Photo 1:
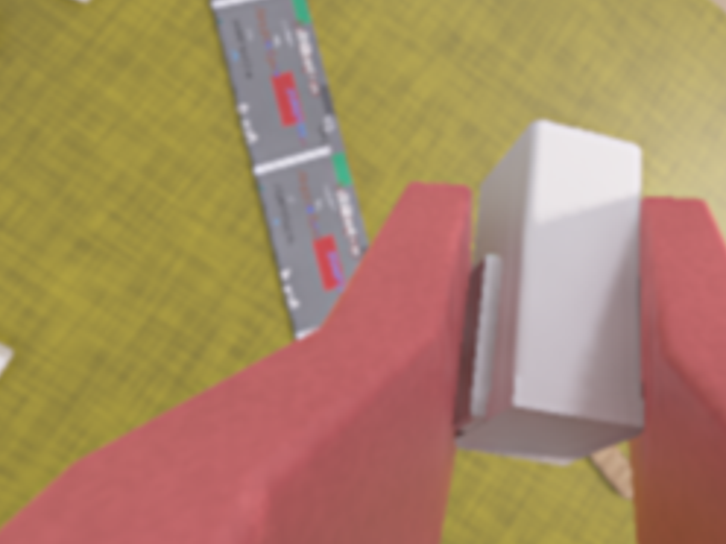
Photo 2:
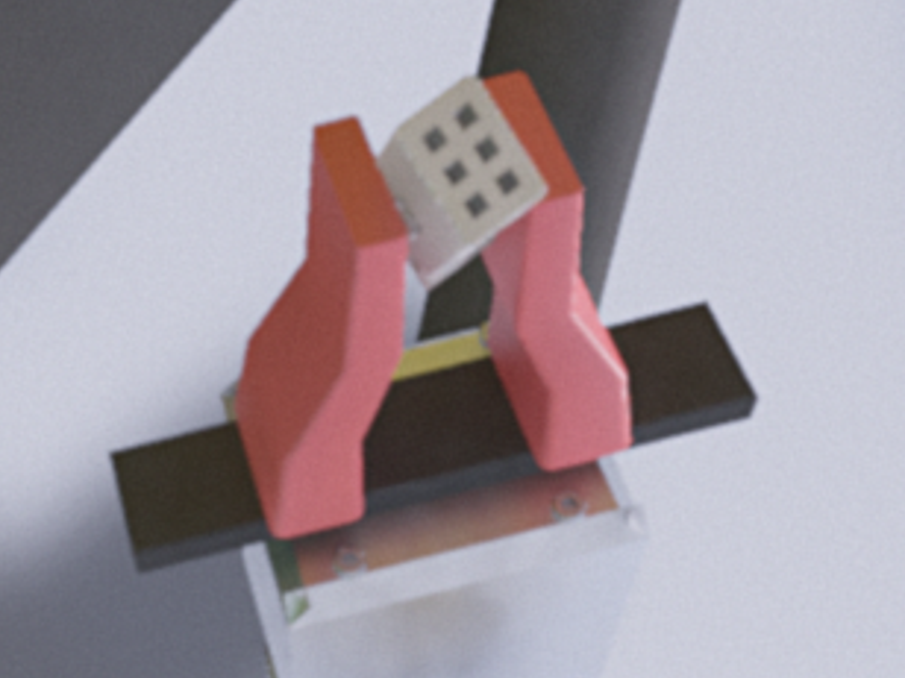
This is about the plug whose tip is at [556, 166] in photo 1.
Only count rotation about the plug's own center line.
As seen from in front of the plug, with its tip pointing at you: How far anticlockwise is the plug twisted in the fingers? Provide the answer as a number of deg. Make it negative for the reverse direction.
+22
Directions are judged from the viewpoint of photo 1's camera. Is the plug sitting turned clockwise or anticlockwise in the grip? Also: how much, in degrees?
22° clockwise
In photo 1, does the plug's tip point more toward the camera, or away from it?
away
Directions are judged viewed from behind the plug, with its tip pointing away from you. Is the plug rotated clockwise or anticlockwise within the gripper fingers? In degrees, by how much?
22° clockwise
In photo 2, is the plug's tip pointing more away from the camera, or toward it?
toward
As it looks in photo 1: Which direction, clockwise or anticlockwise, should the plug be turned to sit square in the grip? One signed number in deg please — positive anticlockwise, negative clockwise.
+22
